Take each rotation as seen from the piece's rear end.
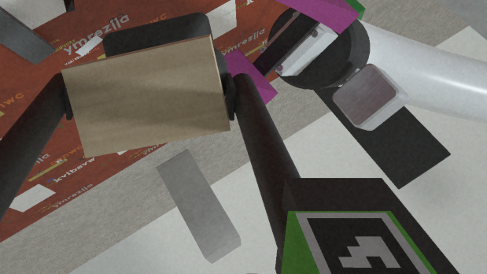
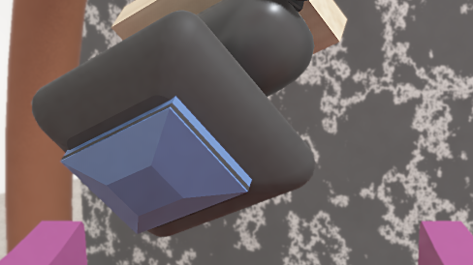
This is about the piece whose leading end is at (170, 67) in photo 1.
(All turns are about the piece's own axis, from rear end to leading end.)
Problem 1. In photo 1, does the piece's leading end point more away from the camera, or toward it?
Away
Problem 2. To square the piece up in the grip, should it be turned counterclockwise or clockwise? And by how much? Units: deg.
Clockwise, 13.5 deg
